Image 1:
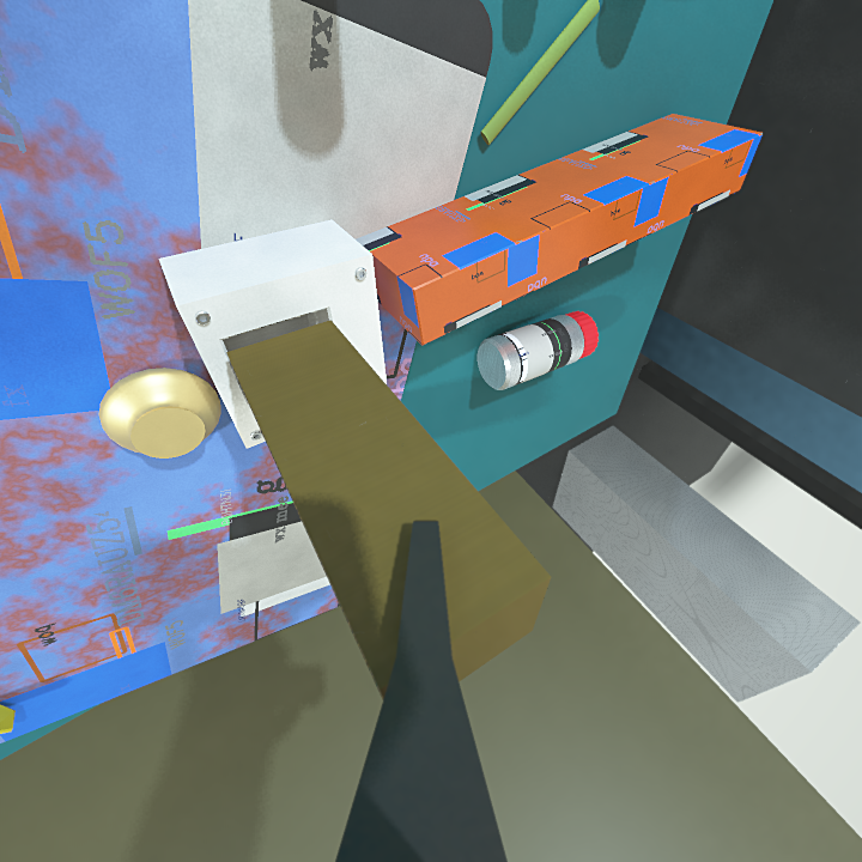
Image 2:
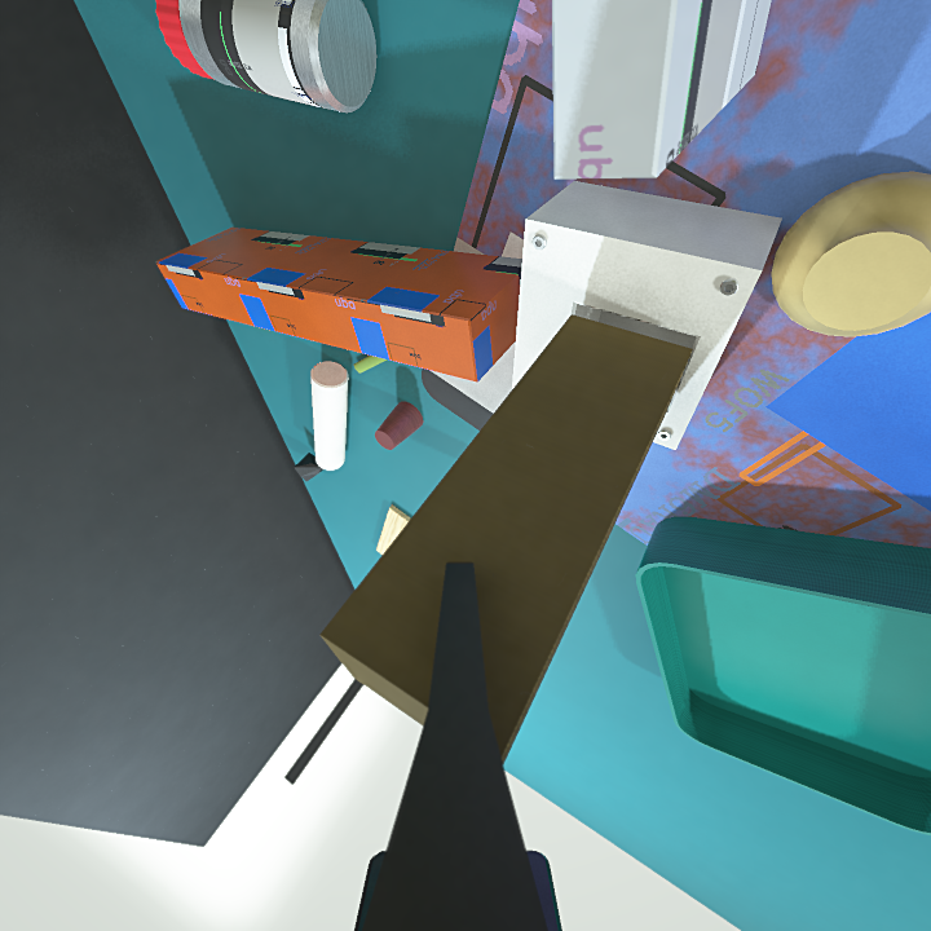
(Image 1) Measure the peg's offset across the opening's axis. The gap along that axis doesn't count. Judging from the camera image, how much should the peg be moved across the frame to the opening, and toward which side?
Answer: 1 mm toward the right

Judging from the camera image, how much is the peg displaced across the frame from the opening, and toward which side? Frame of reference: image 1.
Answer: 1 mm toward the left

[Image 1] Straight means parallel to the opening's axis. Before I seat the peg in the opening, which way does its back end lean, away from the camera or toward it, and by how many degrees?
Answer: Toward the camera, by 2 degrees.
